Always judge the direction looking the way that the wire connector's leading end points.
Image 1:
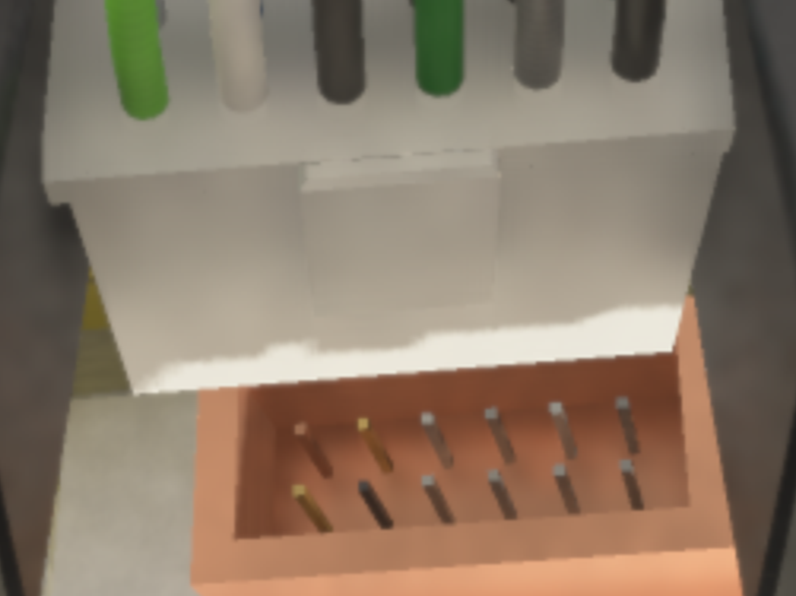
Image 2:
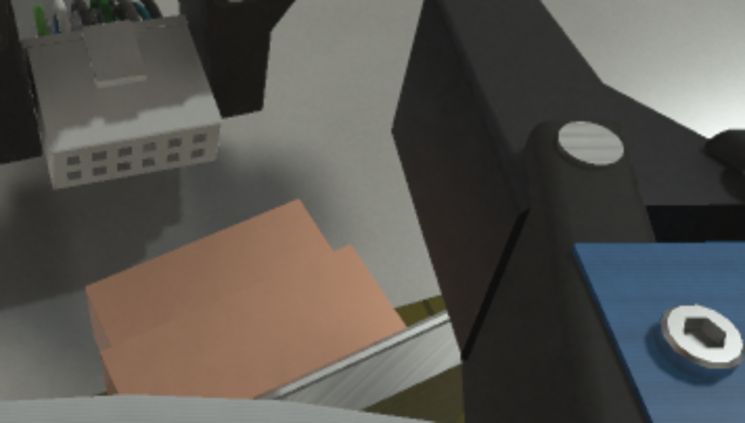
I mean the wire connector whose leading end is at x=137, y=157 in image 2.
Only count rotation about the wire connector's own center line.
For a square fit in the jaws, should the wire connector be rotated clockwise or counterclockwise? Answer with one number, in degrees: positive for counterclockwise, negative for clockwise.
-4
